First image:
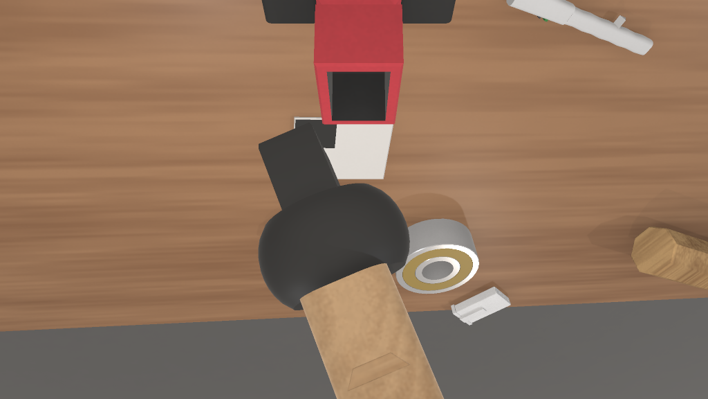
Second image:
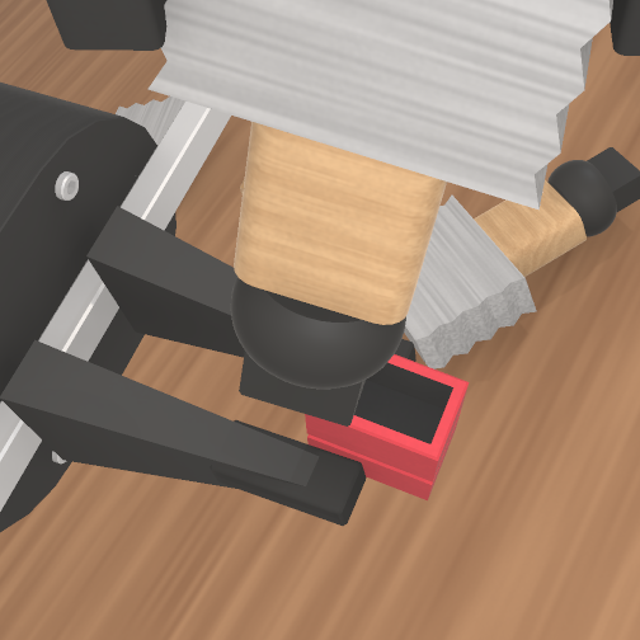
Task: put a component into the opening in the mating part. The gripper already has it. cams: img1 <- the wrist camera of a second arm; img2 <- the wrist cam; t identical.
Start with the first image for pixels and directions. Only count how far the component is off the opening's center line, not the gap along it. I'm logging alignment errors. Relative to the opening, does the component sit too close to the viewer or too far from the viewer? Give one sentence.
It sits too close to the viewer.
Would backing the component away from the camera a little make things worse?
No
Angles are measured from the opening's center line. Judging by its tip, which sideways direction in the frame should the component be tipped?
Right
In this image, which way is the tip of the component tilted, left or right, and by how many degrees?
Left, 22 degrees
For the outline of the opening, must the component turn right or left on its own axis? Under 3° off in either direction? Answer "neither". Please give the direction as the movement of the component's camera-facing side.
Right
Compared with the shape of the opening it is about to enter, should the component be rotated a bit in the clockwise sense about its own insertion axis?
Yes
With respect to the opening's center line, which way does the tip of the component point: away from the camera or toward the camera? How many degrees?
0°
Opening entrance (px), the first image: x=358, y=98
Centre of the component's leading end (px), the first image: x=295, y=150
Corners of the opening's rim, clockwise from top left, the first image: x=326, y=71, x=390, y=71, x=385, y=121, x=331, y=121
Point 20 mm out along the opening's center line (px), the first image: x=358, y=206
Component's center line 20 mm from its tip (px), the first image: x=344, y=271
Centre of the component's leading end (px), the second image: x=302, y=391
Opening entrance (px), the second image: x=388, y=394
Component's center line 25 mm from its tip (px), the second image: x=329, y=259
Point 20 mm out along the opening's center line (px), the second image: x=393, y=341
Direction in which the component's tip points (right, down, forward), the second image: [-0.23, 0.70, 0.68]
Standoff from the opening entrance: 14 mm
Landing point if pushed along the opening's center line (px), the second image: x=305, y=425
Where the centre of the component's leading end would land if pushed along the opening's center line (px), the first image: x=298, y=69
